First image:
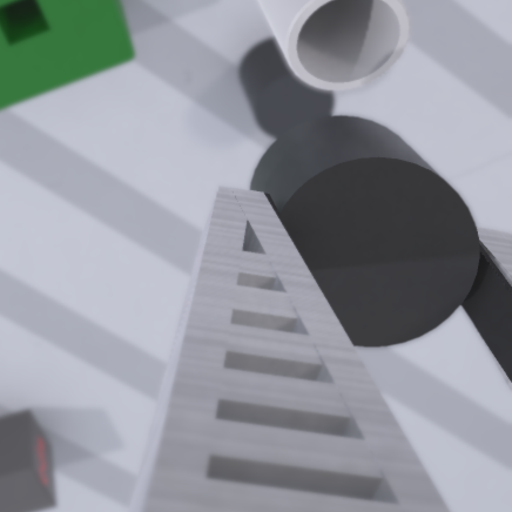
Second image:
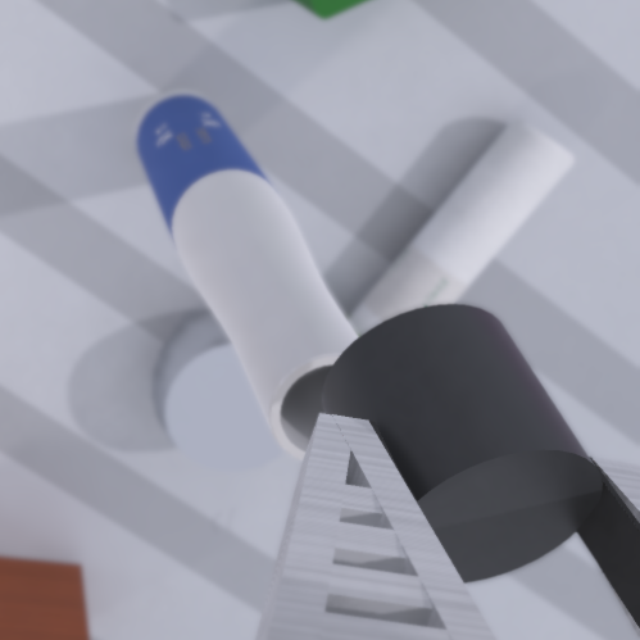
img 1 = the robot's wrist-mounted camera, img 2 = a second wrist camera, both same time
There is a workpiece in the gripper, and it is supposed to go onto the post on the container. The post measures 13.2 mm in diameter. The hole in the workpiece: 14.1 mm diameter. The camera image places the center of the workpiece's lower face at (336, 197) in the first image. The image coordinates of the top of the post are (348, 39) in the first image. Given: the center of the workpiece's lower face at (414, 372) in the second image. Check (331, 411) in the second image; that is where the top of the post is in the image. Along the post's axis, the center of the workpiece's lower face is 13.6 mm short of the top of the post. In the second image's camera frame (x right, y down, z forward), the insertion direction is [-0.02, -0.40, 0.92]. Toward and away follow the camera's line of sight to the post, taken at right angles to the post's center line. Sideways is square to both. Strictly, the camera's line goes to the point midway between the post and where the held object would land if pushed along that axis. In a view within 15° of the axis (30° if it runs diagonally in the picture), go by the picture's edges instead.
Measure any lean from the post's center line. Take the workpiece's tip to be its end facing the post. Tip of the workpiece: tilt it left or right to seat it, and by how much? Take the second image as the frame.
Right by 8°
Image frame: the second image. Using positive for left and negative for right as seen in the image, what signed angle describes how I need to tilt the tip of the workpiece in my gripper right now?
-8°
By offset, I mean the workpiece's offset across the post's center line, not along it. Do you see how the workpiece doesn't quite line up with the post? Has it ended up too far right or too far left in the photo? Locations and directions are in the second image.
It's ended up too far right.
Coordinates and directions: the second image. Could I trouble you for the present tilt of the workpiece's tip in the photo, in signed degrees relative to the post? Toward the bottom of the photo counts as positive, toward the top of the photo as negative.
-20°
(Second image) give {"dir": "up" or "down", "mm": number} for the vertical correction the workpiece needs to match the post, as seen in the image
{"dir": "down", "mm": 11}
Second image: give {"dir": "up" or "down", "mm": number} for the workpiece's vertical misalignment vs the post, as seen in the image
{"dir": "up", "mm": 11}
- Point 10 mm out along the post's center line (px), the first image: (377, 88)
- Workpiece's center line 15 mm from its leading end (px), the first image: (368, 246)
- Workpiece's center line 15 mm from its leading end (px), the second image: (485, 501)
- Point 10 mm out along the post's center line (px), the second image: (357, 458)
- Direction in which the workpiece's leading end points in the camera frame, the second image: [-0.16, -0.69, 0.71]
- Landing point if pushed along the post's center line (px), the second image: (371, 315)
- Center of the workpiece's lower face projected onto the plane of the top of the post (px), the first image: (302, 124)
